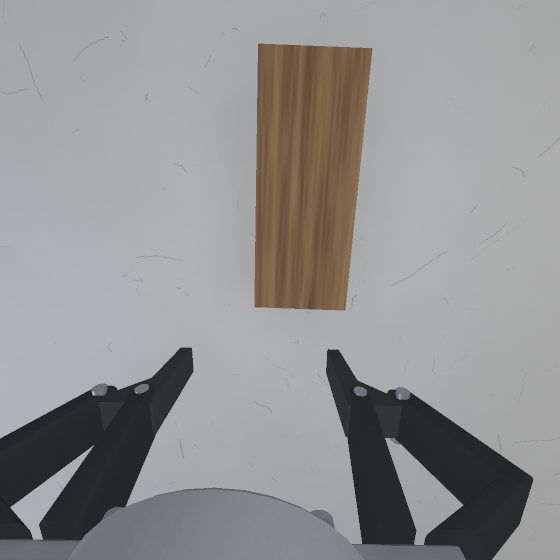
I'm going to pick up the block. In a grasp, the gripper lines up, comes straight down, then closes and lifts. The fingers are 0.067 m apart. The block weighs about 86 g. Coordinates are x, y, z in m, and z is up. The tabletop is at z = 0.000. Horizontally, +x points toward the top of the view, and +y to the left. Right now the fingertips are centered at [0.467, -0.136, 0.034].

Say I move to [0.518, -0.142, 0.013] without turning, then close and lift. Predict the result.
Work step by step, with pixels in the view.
Open fingertips: [210, 253] and [334, 254]
Their height above the table: 0.013 m
Way in: a finger hits the block at [352, 245].
Answer: A finger hits the block on the way in.

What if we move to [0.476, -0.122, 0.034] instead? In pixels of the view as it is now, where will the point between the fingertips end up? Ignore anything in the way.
[231, 343]

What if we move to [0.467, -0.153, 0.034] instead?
[294, 360]

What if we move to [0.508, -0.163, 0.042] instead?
[318, 284]

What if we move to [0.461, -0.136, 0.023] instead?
[261, 359]
